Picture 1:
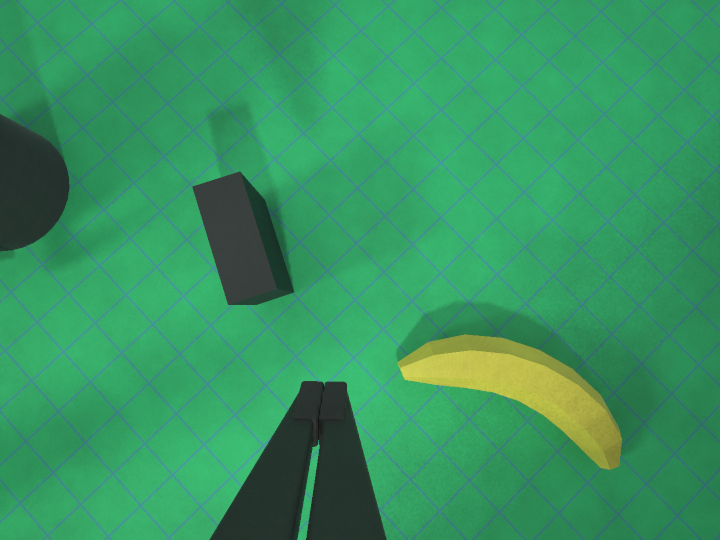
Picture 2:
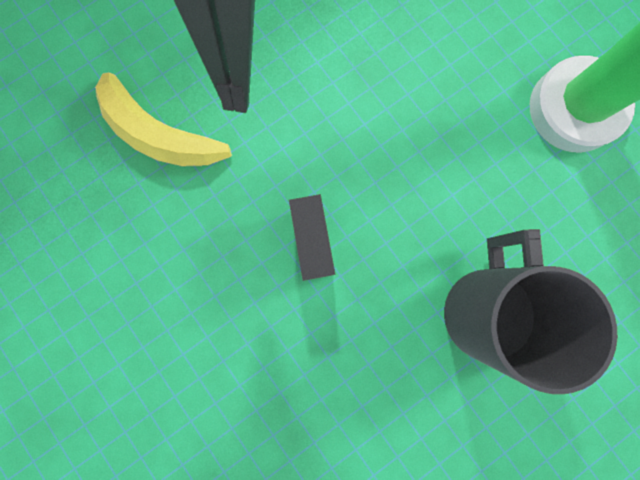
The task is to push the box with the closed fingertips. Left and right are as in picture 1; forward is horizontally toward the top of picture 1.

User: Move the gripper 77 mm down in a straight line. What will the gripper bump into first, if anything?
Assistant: Nothing
